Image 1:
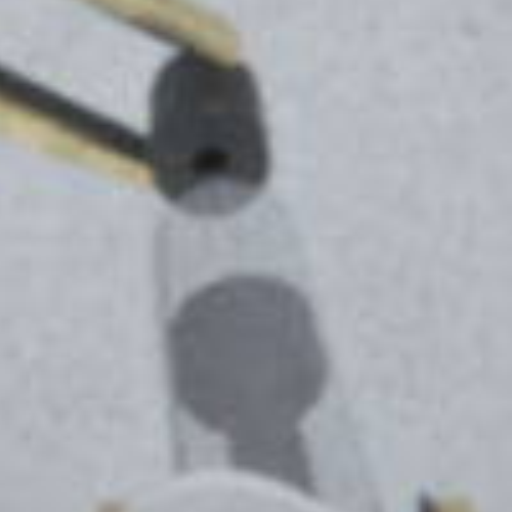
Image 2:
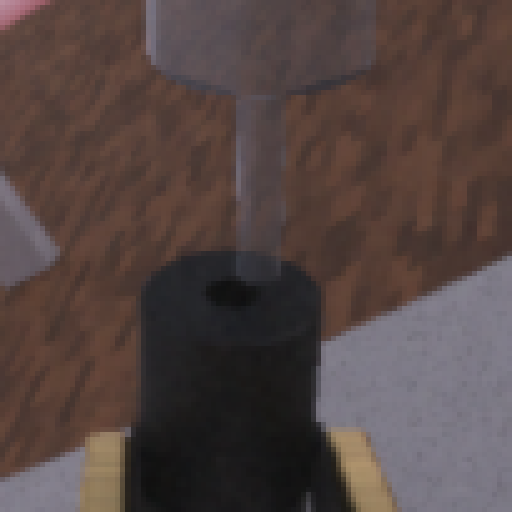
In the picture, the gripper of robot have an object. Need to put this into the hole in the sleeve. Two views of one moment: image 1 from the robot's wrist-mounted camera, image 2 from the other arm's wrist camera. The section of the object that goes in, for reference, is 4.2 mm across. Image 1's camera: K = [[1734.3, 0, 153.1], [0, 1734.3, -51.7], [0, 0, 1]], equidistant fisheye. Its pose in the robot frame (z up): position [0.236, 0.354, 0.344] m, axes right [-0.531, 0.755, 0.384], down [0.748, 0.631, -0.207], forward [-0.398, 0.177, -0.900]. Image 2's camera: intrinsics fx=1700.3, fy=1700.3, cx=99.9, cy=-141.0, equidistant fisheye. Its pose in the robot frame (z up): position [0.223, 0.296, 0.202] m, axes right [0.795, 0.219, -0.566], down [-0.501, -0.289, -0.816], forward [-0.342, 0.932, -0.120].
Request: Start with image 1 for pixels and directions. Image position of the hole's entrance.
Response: (210, 163)
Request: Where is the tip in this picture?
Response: (212, 186)
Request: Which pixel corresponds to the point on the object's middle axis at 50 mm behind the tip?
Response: (253, 387)
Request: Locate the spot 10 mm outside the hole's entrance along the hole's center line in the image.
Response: (213, 196)
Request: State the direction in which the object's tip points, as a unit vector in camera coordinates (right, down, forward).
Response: [-0.05, -0.26, 0.96]
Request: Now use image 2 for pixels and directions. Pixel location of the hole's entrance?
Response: (231, 293)
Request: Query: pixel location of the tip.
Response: (259, 274)
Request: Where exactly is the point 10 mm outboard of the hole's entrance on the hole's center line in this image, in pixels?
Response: (236, 185)
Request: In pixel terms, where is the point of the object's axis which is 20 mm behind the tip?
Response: (261, 47)
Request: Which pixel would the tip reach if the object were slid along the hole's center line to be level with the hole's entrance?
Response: (258, 283)
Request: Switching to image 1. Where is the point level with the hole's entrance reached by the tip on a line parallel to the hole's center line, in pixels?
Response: (211, 184)
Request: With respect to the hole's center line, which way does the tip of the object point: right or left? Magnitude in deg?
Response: left, 3°
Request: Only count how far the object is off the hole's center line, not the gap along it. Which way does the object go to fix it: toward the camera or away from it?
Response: Toward the camera, 2.7 mm.
